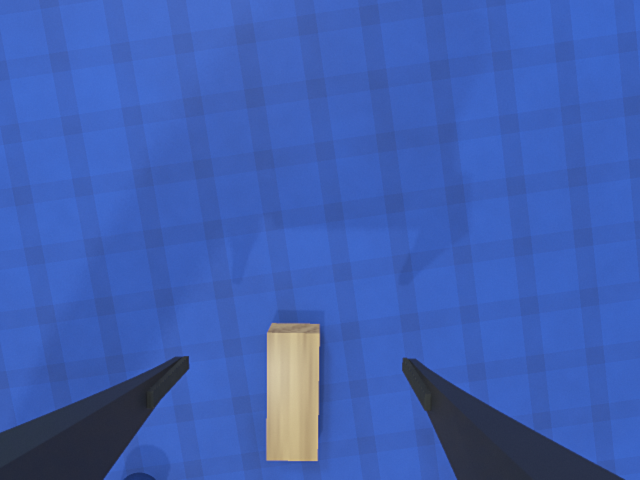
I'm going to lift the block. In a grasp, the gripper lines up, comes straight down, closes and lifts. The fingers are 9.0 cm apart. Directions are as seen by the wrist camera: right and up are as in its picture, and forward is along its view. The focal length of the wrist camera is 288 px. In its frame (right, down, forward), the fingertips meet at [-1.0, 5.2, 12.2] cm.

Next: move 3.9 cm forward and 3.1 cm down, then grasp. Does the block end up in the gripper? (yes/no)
yes
